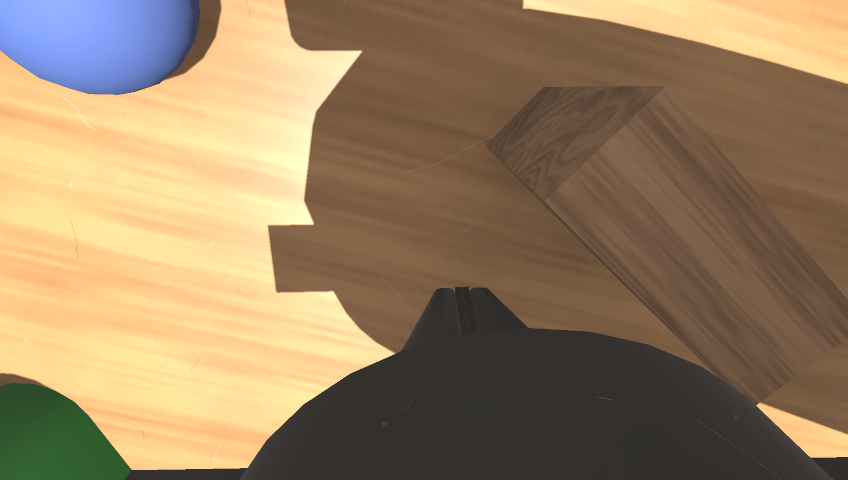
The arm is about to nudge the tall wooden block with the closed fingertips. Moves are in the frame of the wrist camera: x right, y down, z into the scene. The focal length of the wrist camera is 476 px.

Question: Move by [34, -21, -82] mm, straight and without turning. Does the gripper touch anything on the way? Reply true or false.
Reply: true

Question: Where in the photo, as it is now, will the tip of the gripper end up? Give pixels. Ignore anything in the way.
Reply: [794, 210]
